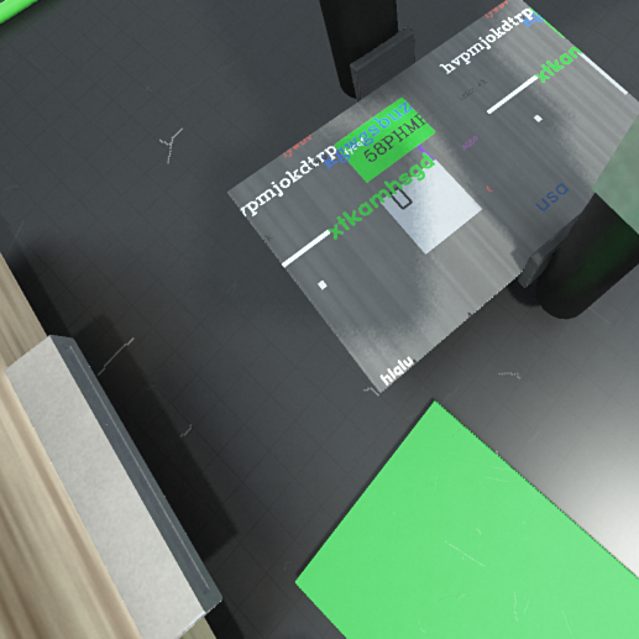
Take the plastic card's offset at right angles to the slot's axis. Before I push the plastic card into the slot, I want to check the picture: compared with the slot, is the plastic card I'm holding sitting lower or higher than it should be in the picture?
higher
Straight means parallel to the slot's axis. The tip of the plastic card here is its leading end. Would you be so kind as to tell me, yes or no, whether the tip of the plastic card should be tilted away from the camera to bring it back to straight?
Yes
